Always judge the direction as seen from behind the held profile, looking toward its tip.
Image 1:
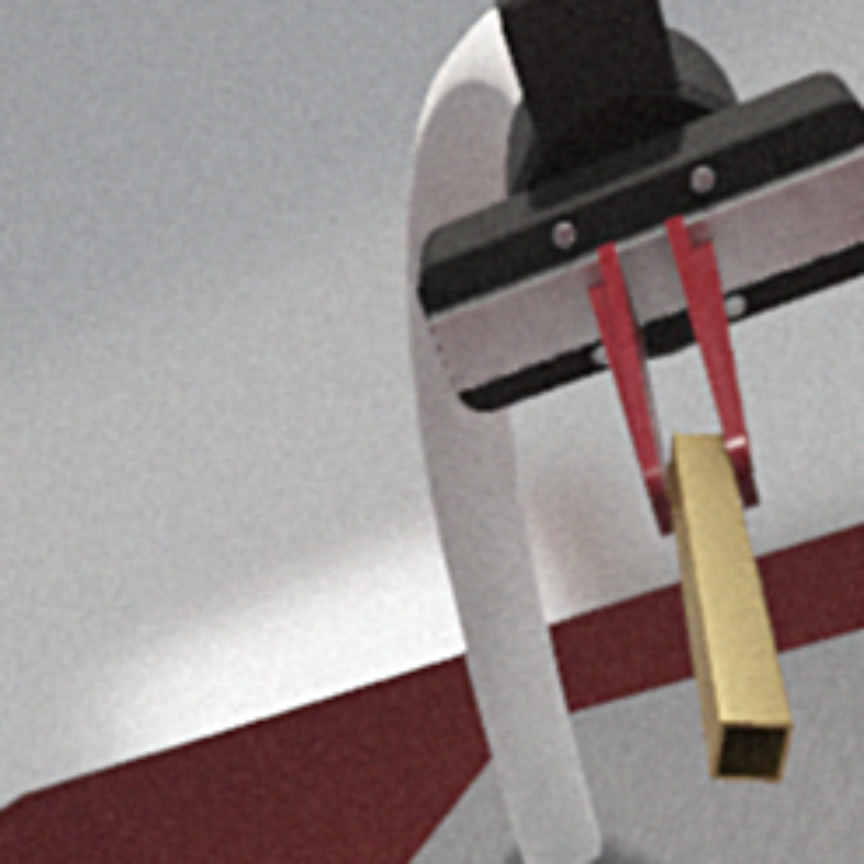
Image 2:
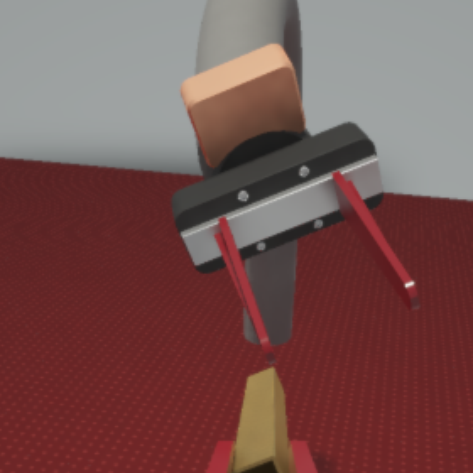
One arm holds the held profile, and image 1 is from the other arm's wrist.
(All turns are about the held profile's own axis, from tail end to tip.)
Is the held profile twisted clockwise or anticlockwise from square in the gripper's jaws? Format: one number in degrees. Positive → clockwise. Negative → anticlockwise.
-22
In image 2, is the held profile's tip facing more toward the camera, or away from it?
away
